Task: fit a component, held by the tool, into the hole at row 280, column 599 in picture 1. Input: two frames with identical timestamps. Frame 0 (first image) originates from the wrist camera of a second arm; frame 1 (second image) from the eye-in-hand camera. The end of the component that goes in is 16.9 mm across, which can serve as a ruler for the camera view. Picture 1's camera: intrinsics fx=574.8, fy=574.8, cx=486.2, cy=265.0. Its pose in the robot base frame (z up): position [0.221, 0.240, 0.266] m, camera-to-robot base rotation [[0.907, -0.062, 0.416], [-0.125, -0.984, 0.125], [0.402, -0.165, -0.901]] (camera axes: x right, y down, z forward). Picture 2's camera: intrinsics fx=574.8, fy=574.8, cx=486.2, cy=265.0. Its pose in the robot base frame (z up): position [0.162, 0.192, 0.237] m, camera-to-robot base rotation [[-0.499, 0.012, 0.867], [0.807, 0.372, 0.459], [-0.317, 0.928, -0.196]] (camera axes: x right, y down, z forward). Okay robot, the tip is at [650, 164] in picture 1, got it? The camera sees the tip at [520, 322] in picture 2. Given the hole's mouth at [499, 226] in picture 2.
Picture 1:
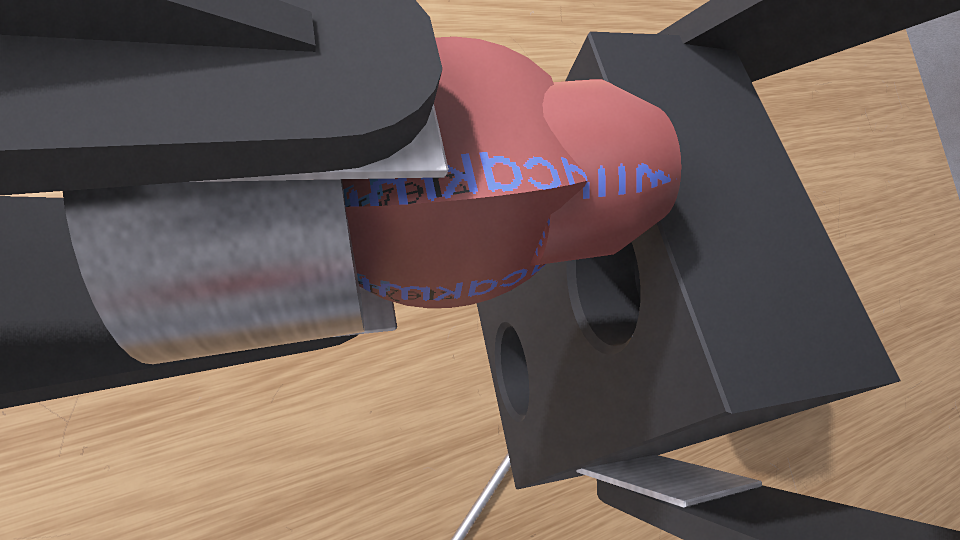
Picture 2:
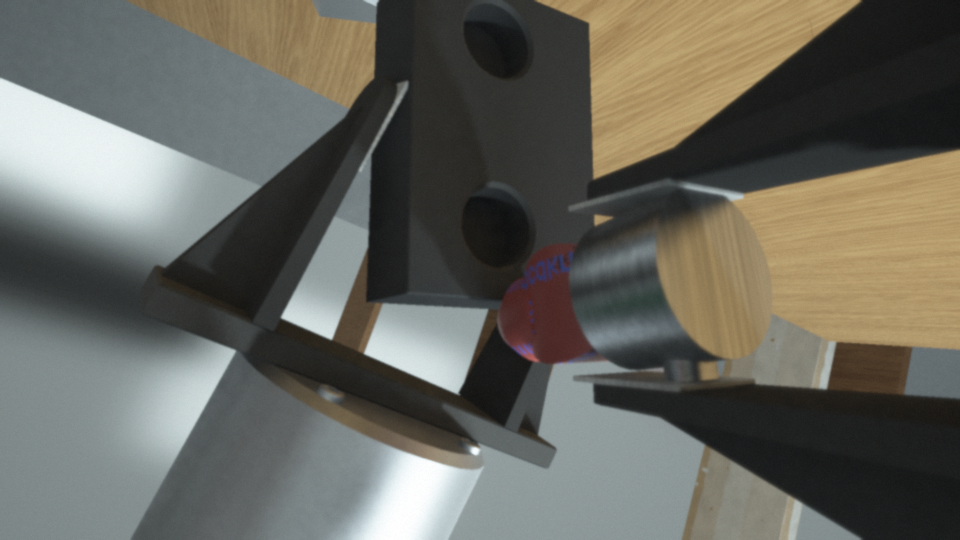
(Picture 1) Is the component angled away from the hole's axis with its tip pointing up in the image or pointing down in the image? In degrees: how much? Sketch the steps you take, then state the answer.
Tip at [650, 164]
30 mm back along its center line: [343, 196]
If it were straight, that would be at [341, 175]
The difference has a component of 18.0 px down in the image
At about 11.6 px/mm, that's 18.0 / 11.6 = 1.6 mm
Its back end leans asin(1.6 / 30) = 3° that way, so its tip points up in the image
=> 3° up
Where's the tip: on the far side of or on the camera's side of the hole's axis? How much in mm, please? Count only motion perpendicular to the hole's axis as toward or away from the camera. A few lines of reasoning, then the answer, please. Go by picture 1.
Picture 1: tip at [650, 164], hole at [599, 280]
Picture 2: tip at [520, 322], hole at [499, 226]
Let g be the gap along the axis, d the offset away from picture 1's camera, and s the offset downward in picture 1
s ≈ -12.6 mm
In picture 1 it looks -6.2 mm out along the axis: 0.88 g + 0.47 d + 0.04 s = -6.2
In picture 2 it looks 19.8 mm across the axis (down is positive): -0.65 d - 0.76 s = 19.8
Solving: g = 1.9 mm, d = -15.7 mm
=> 15.7 mm to the camera's side
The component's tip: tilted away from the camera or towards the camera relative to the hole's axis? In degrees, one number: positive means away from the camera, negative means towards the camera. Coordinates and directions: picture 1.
-5
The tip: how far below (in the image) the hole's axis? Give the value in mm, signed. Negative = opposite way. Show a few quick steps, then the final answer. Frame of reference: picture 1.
Tip at [650, 164], hole at [599, 280]
Gap along the axis ≈ 2.0 mm
Pushed straight in, it lands at [667, 163]
Its miss has a component of 109.8 px up in the image
Scale that way ≈ 8.74 px/mm
Offset = 109.8 / 8.74 = 12.6 mm
=> -12.6
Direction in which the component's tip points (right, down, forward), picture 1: [0.97, -0.13, 0.20]
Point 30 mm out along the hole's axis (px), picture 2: [600, 192]
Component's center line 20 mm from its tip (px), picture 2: [587, 304]
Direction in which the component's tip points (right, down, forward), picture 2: [-0.53, 0.24, 0.81]
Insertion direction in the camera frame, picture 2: [-0.54, 0.13, 0.83]
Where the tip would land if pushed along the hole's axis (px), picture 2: [515, 323]
